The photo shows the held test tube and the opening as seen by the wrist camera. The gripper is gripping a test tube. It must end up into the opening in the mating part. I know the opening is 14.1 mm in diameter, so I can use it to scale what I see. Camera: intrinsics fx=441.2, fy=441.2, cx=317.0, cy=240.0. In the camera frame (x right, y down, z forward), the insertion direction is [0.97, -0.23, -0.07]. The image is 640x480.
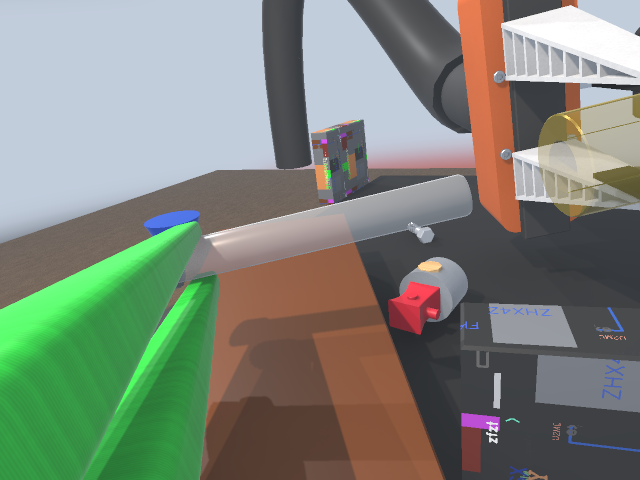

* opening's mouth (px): (562, 166)
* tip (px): (465, 194)
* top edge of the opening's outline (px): (556, 140)
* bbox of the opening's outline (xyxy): [548, 140, 577, 192]
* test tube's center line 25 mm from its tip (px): (375, 215)
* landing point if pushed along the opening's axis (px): (561, 171)
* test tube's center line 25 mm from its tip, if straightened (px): (375, 215)
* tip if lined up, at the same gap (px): (465, 189)

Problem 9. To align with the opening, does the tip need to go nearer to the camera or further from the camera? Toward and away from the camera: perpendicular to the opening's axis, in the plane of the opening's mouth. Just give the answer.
nearer

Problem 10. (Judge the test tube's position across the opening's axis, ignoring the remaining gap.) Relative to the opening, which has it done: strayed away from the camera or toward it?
away
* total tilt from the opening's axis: 0°
